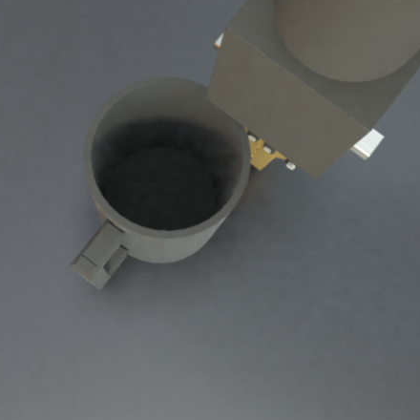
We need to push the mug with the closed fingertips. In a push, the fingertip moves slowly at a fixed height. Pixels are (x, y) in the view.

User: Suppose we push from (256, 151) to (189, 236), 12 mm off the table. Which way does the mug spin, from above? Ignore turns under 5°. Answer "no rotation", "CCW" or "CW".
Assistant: CW
